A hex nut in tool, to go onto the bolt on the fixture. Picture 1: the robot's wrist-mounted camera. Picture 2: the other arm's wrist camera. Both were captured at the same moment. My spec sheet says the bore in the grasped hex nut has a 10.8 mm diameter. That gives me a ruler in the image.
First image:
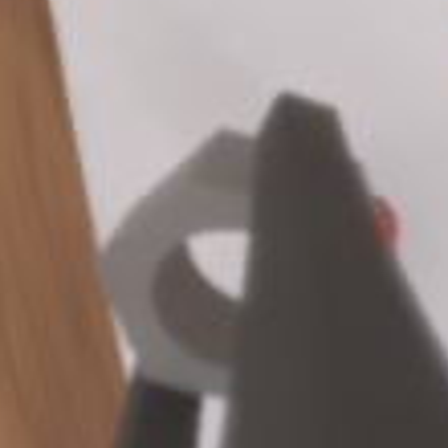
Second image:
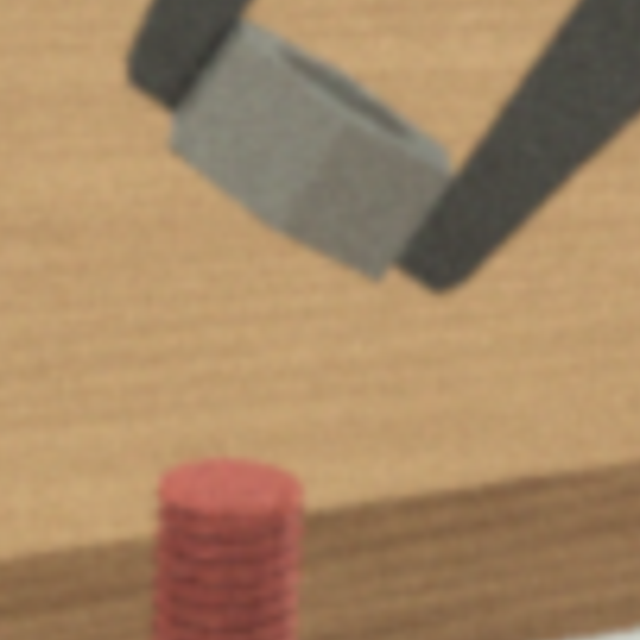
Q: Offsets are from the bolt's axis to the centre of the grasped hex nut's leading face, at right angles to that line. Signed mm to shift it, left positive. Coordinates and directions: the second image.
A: 1.7 mm

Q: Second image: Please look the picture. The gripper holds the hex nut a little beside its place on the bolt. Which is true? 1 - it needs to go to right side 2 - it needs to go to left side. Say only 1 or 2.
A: 2

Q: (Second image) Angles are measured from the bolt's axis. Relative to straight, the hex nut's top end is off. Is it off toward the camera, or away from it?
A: away

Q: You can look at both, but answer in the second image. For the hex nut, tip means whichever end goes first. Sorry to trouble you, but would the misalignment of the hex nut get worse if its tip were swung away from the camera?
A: No

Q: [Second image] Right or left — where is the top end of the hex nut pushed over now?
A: It is pushed over to the right.
